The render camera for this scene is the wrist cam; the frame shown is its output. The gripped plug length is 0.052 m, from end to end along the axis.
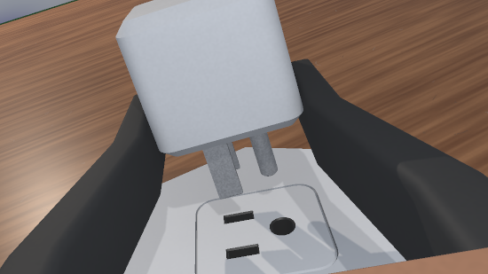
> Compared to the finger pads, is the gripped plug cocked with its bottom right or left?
Right
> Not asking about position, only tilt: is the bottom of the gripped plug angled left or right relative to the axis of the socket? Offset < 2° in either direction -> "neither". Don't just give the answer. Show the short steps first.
Bottom at (248, 177)
50 mm back along its center line: (192, 3)
If it were straight, that would be at (208, 2)
The difference has a component of 16.9 px left
At about 4.24 px/mm, that's 16.9 / 4.24 = 4.0 mm
Its back end leans asin(4.0 / 50) = 5° that way, so its bottom points right
Answer: Right
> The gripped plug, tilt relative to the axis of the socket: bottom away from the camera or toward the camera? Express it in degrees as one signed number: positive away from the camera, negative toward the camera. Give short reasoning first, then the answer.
If it were straight, the gripped plug would be seen about 54° from end-on
It's seen about 59° from end-on
Its back end leans 59 - 54 = 5° away from the camera, so its bottom points toward the camera
Answer: -5
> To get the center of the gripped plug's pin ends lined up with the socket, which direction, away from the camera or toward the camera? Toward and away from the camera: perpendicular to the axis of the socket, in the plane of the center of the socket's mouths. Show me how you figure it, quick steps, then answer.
Bottom at (248, 177), socket at (259, 230)
Gap along the axis ≈ 8.9 mm
Pushed straight in, it lands at (254, 203)
Its miss has a component of 26.8 px away from the camera
Scale that way ≈ 2.51 px/mm
Offset = 26.8 / 2.51 = 10.7 mm
Answer: Toward
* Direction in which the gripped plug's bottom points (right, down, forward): [0.31, 0.90, 0.30]
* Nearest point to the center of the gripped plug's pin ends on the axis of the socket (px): (253, 202)
